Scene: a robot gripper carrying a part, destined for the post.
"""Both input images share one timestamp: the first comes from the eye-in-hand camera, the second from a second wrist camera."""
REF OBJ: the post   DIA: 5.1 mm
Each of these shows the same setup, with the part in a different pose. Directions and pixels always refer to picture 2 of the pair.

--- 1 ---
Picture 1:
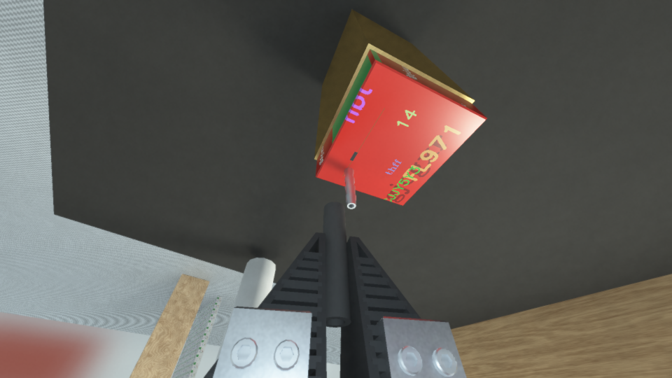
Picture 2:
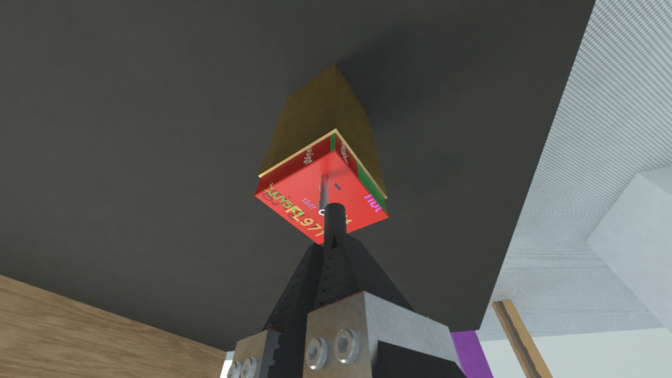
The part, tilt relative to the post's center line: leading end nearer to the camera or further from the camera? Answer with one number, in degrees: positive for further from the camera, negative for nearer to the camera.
-1
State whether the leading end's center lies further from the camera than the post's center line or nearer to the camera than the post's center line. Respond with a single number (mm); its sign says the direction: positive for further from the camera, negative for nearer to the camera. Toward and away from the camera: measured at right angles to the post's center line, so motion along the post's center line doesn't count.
-5.8
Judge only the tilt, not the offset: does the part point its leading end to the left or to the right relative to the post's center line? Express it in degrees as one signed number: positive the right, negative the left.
-1
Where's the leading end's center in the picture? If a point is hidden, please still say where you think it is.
(334, 209)
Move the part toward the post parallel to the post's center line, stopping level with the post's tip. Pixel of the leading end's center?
(334, 204)
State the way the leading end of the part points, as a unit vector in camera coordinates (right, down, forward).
[-0.02, -0.70, 0.71]
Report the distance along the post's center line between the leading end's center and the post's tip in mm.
2.9 mm

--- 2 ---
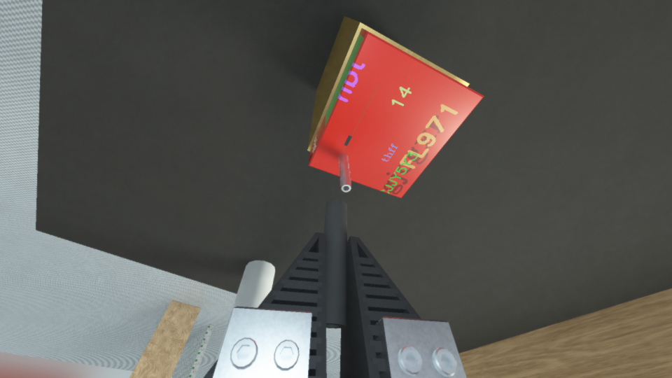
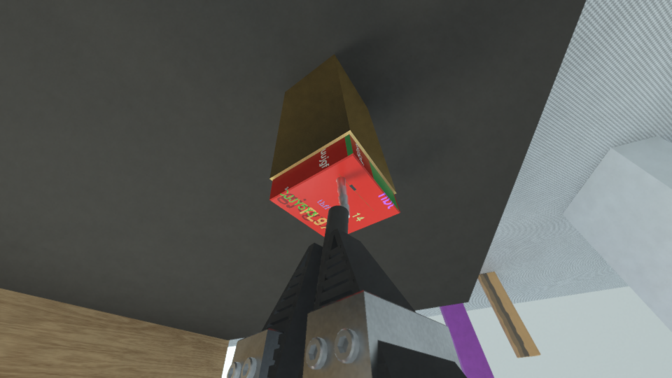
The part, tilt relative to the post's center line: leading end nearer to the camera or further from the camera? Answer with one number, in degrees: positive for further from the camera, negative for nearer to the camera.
10
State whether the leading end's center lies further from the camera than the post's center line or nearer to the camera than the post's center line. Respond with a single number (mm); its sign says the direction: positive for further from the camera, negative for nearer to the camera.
-7.3
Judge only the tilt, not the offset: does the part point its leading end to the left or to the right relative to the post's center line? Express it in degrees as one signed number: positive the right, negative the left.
8
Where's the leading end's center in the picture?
(338, 212)
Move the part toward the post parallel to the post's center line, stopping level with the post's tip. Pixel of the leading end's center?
(338, 207)
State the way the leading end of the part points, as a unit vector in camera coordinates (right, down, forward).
[0.09, -0.61, 0.79]
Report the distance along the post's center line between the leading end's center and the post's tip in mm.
2.6 mm

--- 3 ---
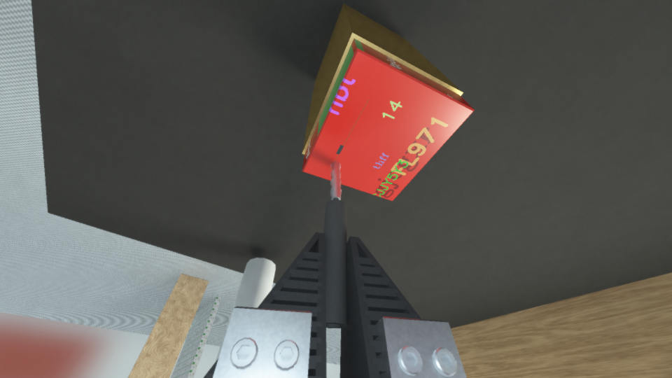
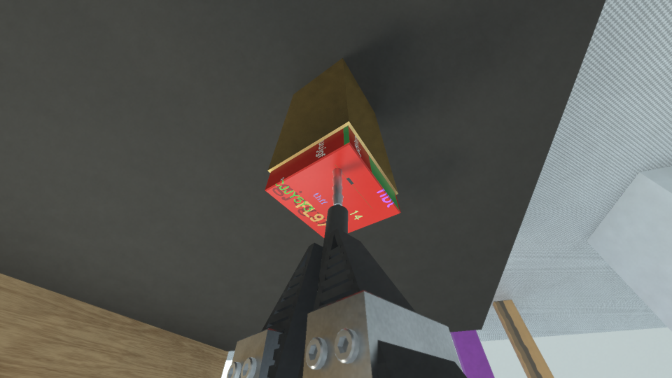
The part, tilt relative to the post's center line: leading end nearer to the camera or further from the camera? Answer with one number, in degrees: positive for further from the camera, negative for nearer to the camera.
5
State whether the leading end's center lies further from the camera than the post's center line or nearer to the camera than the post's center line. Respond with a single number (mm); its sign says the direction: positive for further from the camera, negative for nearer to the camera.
0.0
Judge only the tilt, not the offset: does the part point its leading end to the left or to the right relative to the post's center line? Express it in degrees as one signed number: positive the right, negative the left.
4
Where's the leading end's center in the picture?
(338, 212)
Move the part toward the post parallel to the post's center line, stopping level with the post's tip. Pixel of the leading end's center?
(337, 206)
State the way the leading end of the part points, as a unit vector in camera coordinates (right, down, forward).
[0.07, -0.63, 0.78]
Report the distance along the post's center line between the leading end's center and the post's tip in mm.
3.4 mm

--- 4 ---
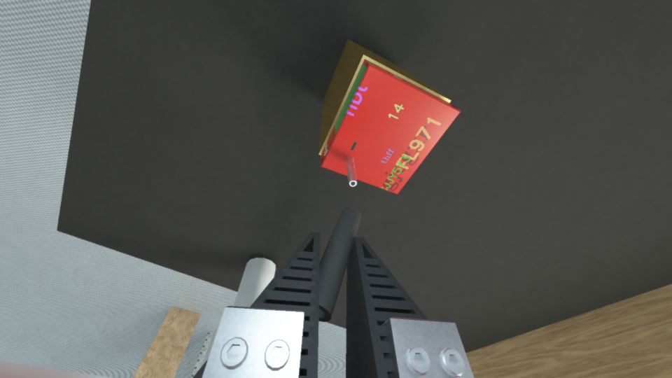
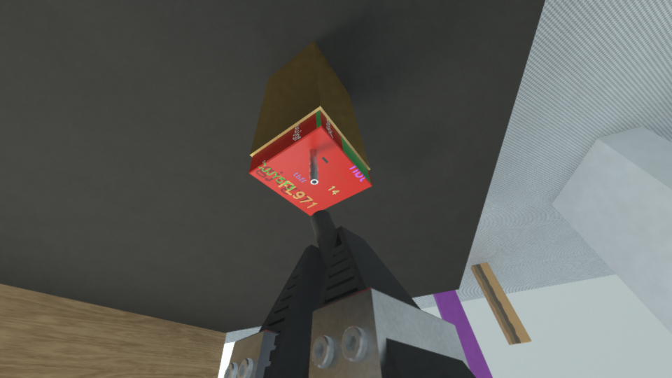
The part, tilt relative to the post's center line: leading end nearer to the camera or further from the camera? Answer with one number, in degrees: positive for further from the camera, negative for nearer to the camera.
14
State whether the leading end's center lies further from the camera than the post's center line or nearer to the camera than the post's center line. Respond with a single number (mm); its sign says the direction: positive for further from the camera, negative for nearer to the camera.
-2.2
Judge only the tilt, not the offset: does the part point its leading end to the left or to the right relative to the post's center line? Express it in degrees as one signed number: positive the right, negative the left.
-12
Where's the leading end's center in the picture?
(320, 217)
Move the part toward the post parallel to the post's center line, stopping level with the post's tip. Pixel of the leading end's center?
(317, 178)
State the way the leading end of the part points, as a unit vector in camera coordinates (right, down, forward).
[-0.29, -0.54, 0.79]
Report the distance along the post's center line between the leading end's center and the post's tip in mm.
23.9 mm
